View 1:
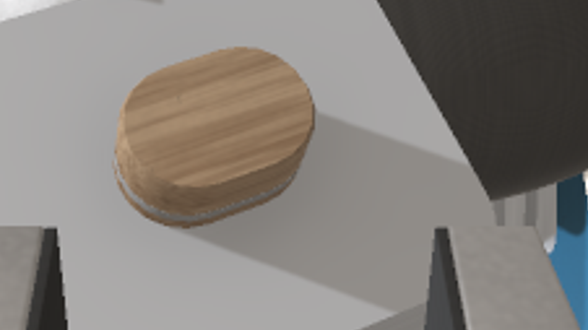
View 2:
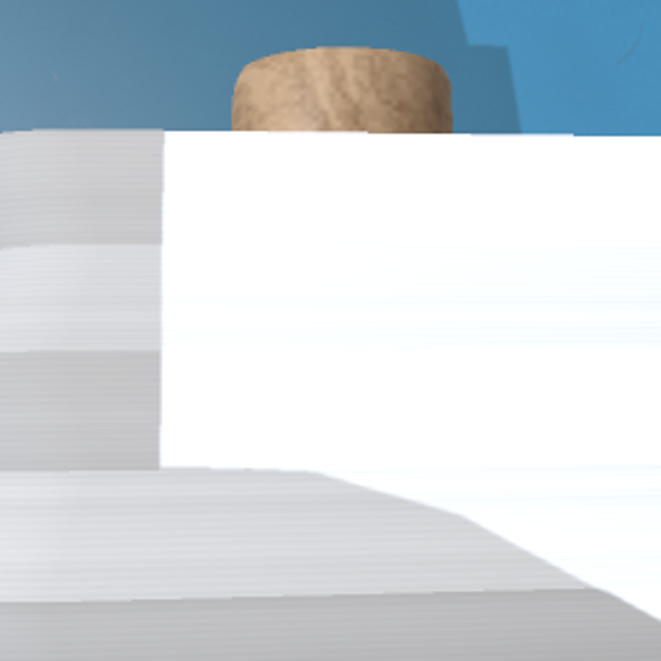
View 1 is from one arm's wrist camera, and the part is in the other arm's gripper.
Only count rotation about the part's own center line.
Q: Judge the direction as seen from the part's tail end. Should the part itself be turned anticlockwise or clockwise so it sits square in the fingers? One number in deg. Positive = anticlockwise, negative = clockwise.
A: 6
